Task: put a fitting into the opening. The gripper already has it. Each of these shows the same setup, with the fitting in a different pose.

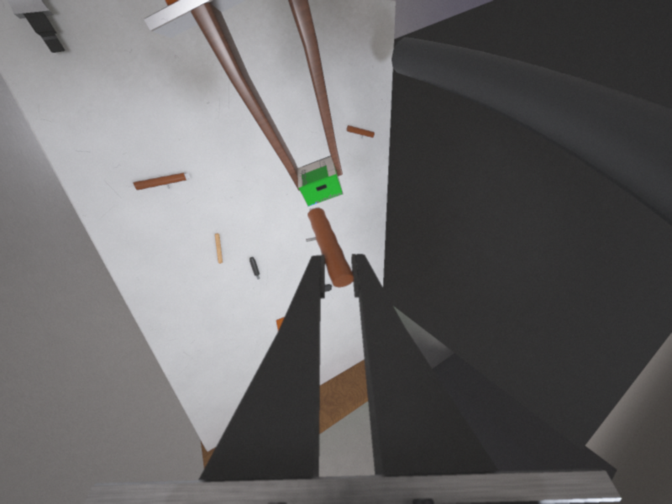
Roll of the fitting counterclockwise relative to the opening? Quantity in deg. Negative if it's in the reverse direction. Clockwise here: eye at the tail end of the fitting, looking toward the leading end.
-17.2

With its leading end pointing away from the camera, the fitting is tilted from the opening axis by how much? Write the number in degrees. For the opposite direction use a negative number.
+2.7

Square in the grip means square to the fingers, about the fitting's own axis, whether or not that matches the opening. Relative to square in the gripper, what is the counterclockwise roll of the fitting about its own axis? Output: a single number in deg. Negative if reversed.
+0.6

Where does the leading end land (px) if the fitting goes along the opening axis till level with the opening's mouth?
(312, 191)

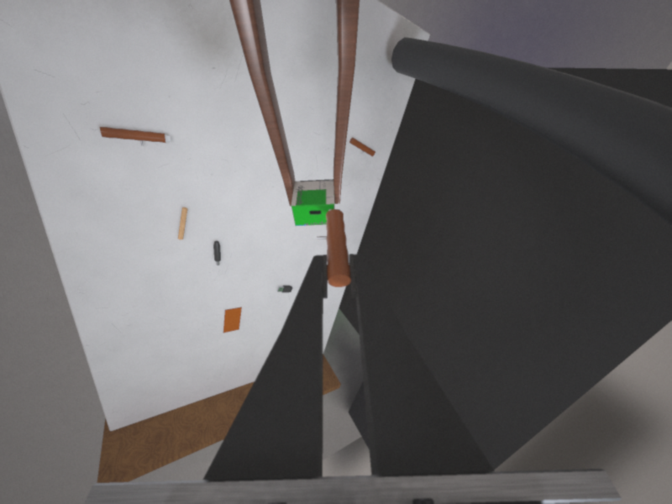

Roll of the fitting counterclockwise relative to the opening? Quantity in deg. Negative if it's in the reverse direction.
-1.2

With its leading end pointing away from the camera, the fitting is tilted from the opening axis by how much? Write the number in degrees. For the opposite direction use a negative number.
+8.0

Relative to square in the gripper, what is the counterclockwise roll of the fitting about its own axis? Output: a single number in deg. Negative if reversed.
+0.1

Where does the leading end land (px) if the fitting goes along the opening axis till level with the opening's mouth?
(334, 210)
